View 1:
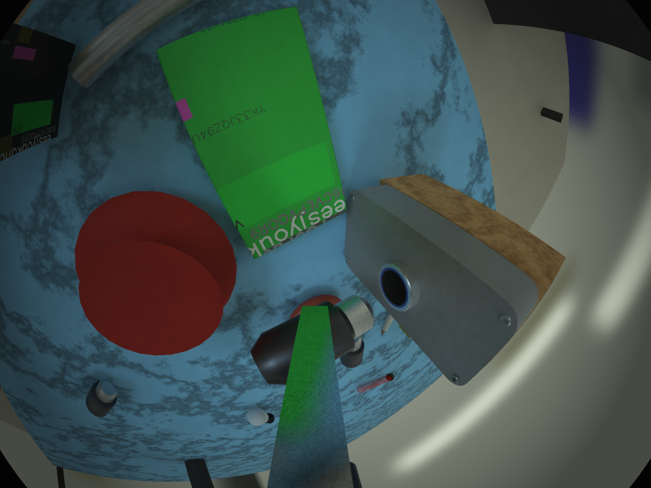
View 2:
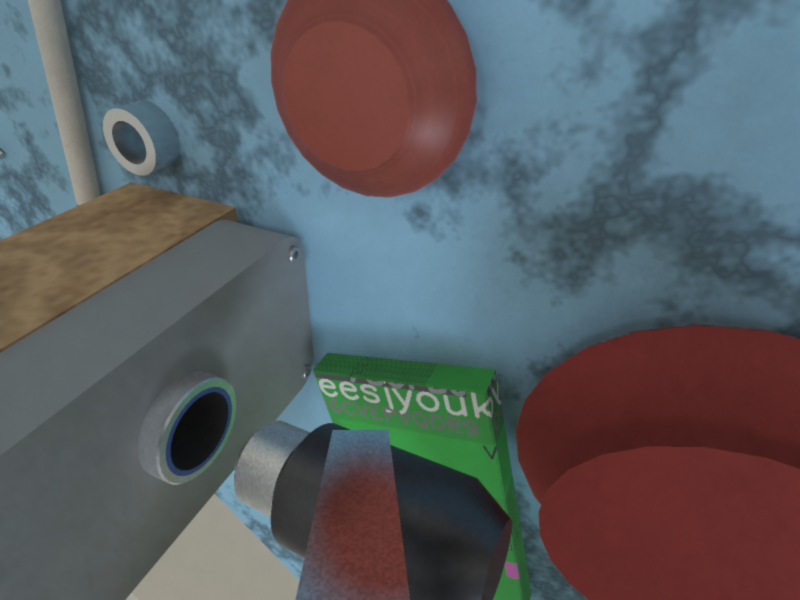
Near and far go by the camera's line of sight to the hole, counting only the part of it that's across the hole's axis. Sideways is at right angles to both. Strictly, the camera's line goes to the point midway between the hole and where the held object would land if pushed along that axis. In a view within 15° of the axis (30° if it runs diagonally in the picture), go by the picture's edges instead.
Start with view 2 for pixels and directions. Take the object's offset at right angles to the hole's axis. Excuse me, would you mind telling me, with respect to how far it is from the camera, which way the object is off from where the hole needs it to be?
Too near the camera

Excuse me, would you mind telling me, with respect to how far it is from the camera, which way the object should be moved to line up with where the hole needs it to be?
Farther from the camera

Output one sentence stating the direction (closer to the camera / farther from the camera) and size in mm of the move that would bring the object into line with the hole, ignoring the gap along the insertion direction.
Move it 3.6 mm farther from the camera.

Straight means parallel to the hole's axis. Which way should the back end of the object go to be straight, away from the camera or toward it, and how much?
Away from the camera, 7.6 degrees.

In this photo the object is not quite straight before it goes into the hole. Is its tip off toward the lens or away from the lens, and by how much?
Away from the lens, 7.6°

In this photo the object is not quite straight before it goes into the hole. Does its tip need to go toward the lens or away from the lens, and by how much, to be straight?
Toward the lens, 7.6°
